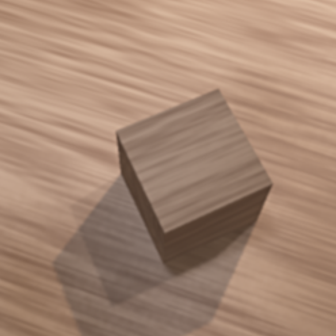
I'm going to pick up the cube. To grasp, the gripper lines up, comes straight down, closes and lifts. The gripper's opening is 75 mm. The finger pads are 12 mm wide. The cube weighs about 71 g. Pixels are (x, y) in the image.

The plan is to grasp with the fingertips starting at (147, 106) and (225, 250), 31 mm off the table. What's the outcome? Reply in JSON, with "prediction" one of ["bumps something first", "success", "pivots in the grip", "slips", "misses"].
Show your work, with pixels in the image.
Way in: clear.
The fingers overlap it by 18 mm from their tips.
Width at the pads: 48 mm
Once gripped, the pads press on it head-on.
Weight: about 71 g
Center of mass: (190, 178), 3 mm horizontally from the middle of where it's gripped
The pads can hold that.
Answer: {"prediction": "success"}
